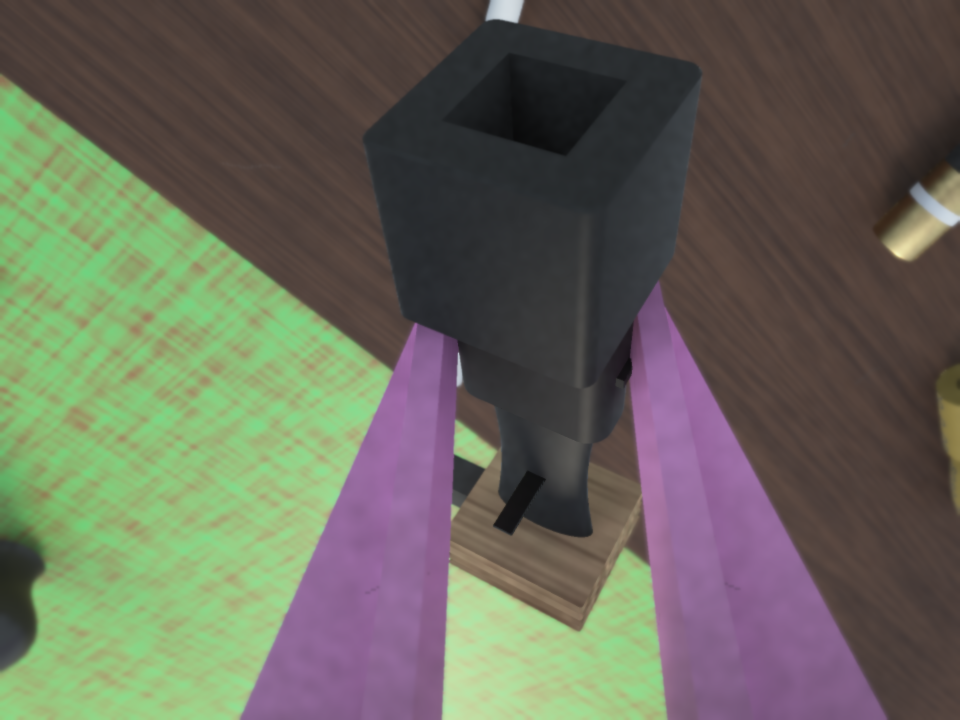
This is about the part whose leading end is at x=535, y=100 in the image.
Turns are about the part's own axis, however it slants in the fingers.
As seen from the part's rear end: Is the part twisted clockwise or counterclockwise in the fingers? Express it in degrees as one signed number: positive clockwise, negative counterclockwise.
-29

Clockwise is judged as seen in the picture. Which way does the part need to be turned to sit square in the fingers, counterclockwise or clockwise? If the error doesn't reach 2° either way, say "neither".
Counterclockwise

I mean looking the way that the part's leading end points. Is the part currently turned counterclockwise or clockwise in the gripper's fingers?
Counterclockwise
